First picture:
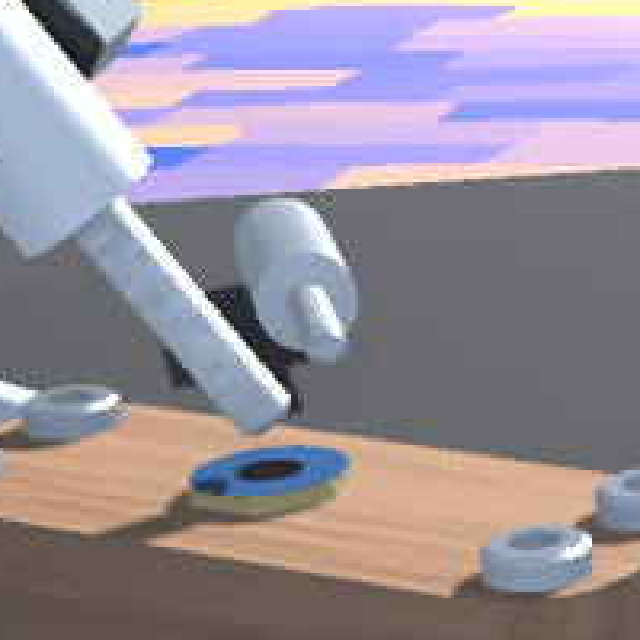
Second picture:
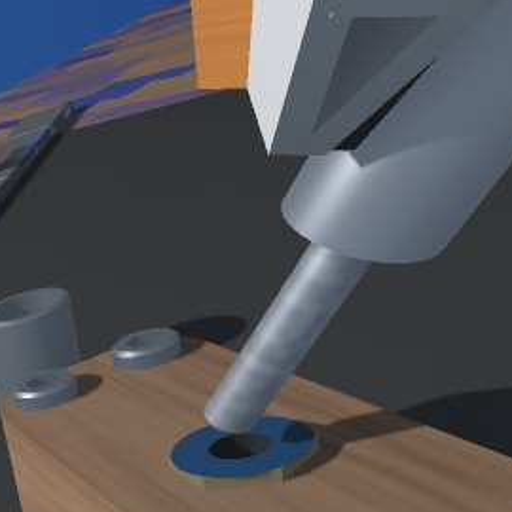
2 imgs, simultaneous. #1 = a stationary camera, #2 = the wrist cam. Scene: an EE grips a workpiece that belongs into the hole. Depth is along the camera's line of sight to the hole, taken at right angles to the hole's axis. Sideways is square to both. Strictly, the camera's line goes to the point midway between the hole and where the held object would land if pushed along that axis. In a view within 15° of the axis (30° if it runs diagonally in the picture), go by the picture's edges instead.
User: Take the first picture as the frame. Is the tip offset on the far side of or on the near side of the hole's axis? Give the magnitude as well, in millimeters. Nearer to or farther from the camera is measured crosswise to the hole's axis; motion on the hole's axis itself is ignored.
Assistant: 1 mm to the far side
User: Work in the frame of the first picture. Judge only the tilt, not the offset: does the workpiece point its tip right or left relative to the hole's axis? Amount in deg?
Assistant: 31.3° right
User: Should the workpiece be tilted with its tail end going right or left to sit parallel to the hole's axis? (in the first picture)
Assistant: right
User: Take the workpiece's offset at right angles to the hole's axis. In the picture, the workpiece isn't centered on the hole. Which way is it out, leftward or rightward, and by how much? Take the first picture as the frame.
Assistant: Rightward, 1 mm
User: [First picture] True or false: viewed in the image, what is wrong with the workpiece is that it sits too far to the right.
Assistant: True
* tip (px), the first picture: (271, 422)
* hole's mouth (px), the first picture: (269, 470)
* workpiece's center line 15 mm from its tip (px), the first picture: (120, 244)
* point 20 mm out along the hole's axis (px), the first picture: (224, 173)
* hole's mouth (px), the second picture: (239, 446)
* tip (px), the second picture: (225, 422)
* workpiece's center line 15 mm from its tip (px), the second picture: (334, 261)
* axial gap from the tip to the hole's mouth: 3 mm
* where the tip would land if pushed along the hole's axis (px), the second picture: (227, 452)
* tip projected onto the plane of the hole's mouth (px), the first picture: (278, 465)
